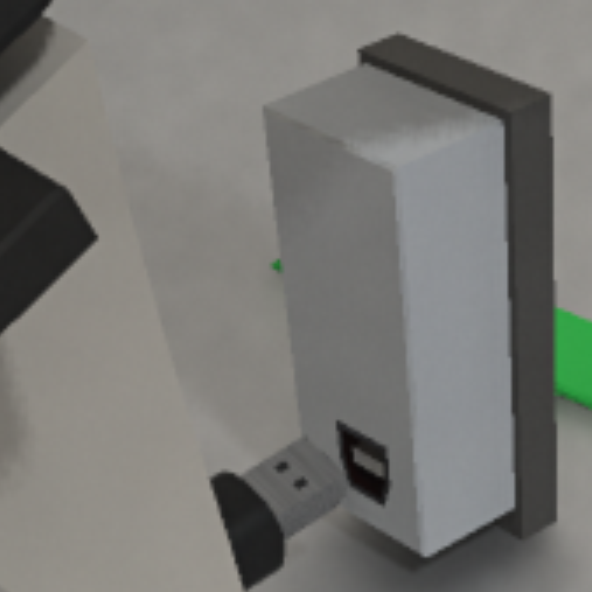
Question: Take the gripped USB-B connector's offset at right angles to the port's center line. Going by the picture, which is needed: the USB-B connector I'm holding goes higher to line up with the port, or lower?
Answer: lower
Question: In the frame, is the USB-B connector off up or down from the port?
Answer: up
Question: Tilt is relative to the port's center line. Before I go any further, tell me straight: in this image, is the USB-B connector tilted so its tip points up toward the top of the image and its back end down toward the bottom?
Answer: Yes
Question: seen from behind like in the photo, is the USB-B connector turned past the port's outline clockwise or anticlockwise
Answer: clockwise
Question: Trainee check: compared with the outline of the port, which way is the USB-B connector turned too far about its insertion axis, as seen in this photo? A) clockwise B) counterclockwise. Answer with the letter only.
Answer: A
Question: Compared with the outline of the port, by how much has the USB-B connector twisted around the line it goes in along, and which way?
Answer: Clockwise, 16°.
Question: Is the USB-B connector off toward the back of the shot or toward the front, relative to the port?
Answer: Toward the front
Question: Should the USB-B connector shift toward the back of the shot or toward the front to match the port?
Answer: Toward the back
